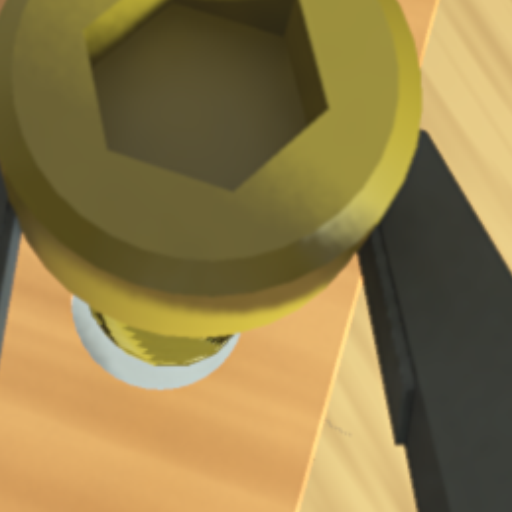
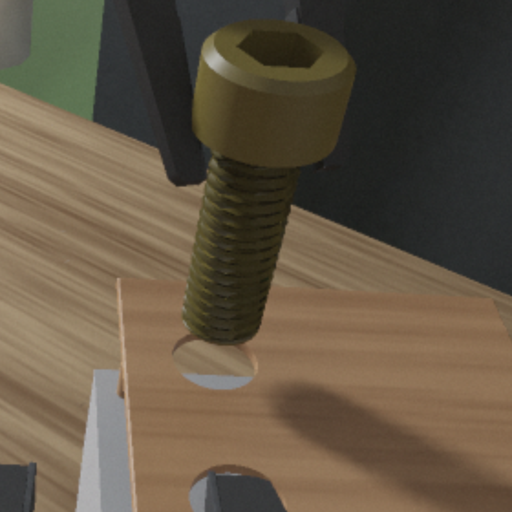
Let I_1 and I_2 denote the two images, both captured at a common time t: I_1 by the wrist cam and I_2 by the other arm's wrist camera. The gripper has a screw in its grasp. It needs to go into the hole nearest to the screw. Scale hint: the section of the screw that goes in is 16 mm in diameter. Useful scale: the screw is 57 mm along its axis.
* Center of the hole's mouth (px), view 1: (158, 300)
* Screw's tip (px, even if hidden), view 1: (168, 281)
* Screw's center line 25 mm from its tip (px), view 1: (179, 213)
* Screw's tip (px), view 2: (220, 321)
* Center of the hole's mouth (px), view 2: (214, 359)
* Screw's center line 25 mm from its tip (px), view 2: (243, 215)
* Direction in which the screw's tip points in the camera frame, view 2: [-0.05, 0.73, 0.68]
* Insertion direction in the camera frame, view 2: [-0.06, 0.71, 0.70]
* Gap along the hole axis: 10 mm
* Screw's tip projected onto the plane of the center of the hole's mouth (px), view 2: (211, 358)
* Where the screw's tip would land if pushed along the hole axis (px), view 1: (164, 304)
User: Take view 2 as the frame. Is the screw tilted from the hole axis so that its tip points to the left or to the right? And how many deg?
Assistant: 0.9 deg right
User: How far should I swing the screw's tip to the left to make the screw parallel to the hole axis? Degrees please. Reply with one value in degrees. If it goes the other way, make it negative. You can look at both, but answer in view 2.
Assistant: +0.9
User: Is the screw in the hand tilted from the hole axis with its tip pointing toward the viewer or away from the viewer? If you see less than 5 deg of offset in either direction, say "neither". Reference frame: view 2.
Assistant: neither
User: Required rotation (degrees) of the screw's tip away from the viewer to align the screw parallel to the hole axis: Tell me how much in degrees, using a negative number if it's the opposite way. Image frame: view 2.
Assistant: +0.9
